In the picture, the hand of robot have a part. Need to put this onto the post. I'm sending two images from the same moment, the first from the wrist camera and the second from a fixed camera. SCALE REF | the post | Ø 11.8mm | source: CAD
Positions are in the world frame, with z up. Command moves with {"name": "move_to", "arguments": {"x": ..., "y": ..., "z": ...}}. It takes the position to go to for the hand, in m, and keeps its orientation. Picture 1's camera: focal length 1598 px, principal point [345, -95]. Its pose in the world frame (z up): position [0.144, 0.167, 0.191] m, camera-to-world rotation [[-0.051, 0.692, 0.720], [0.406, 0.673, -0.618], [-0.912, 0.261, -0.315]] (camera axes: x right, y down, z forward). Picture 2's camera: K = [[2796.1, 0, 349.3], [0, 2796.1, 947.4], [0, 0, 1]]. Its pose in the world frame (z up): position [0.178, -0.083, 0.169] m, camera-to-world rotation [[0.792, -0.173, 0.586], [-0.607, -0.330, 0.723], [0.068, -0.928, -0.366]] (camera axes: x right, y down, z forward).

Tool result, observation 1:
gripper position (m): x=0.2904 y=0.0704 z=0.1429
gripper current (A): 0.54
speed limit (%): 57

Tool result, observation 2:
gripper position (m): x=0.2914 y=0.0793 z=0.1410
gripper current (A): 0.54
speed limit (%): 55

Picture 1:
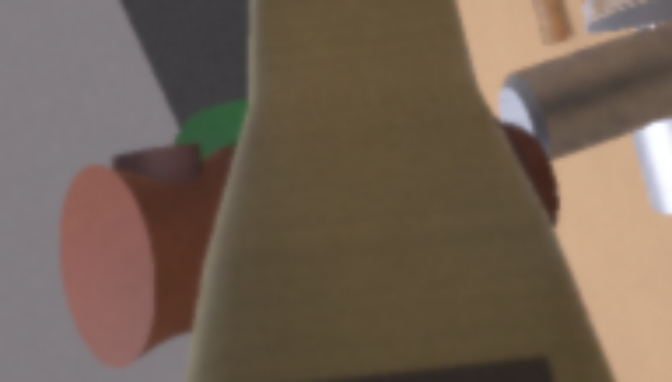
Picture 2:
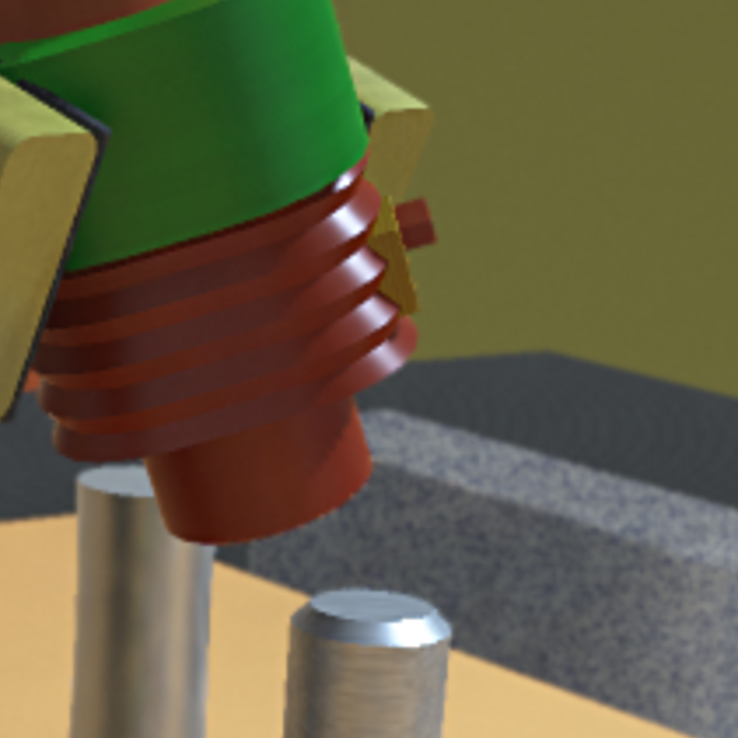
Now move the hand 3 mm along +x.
{"name": "move_to", "arguments": {"x": 0.2944, "y": 0.0793, "z": 0.1410}}
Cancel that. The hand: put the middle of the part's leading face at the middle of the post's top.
{"name": "move_to", "arguments": {"x": 0.2939, "y": 0.0694, "z": 0.1349}}
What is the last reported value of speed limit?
55%
